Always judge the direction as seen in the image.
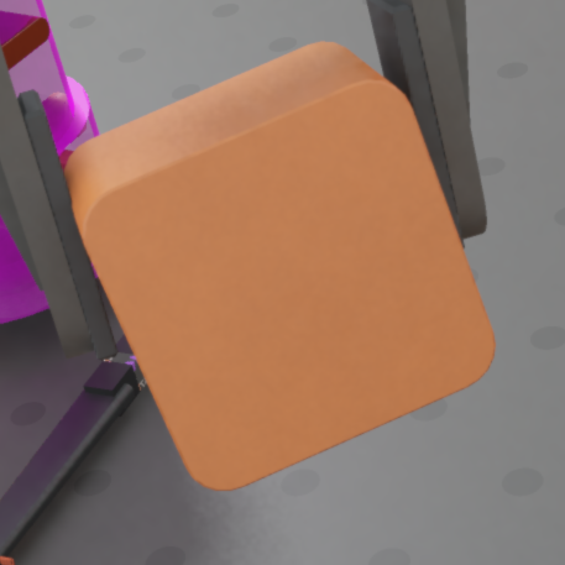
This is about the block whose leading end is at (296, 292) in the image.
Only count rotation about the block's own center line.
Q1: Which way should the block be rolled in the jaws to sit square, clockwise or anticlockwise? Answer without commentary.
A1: Clockwise
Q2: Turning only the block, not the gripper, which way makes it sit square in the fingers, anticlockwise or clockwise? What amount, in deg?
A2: 7° clockwise
